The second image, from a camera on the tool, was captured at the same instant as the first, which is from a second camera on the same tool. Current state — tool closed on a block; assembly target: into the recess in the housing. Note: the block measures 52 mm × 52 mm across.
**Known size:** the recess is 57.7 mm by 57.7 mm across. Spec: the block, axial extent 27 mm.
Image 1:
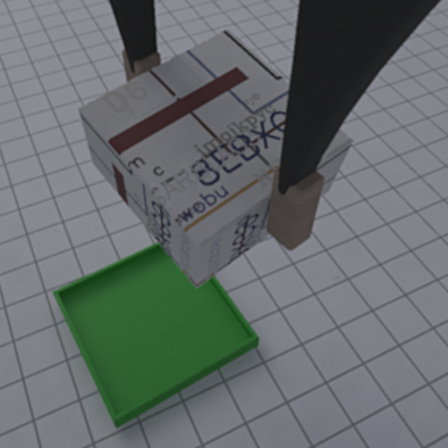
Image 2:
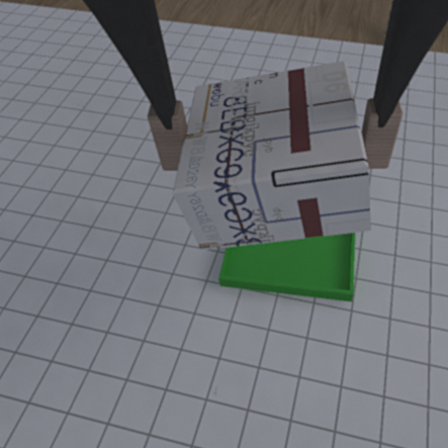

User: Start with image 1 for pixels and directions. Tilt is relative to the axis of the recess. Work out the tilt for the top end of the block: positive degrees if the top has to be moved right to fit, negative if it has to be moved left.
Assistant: -2°
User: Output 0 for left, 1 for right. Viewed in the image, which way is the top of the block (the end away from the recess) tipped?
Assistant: 1
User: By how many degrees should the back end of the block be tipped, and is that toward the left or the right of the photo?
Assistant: 2°, toward the left.
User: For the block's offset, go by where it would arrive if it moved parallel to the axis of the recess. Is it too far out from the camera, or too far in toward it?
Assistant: Too far out from the camera, 9.1 mm.
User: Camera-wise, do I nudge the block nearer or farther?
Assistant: nearer
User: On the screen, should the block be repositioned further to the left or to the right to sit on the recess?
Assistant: It should be repositioned further to the left.
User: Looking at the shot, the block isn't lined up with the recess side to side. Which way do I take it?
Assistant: Left
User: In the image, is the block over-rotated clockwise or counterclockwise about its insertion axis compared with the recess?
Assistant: counterclockwise
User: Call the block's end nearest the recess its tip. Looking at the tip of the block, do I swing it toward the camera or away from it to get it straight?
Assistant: Toward
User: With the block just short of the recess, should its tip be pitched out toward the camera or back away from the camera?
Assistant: Out toward the camera
